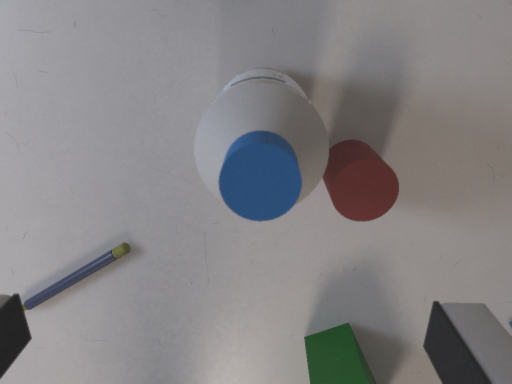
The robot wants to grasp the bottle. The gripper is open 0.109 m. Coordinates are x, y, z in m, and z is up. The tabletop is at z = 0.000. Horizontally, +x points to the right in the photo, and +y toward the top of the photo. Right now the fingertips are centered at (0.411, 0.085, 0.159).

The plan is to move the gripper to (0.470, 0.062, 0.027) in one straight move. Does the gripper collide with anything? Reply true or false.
false
